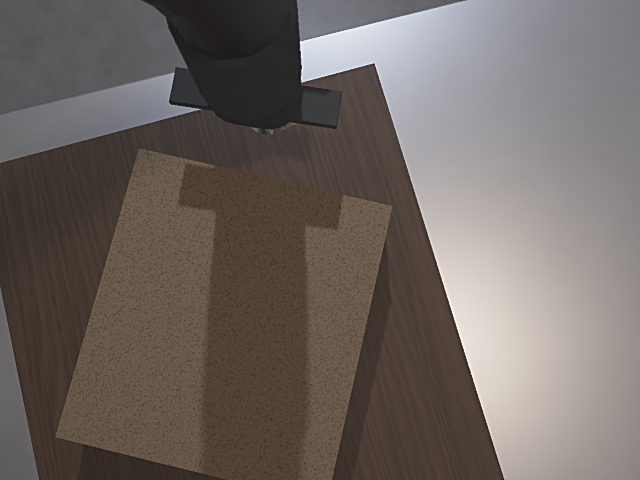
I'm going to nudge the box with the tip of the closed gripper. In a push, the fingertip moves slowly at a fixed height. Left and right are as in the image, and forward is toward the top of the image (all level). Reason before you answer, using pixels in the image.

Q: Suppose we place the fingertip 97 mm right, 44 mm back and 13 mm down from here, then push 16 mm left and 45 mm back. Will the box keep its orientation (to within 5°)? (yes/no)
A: Center of mass: (234, 319)
Path: (393, 192) to (373, 250)
Looking along the push, its line passes 79 mm left of the center of mass.
Pushing on the left turns it clockwise.
Answer: no
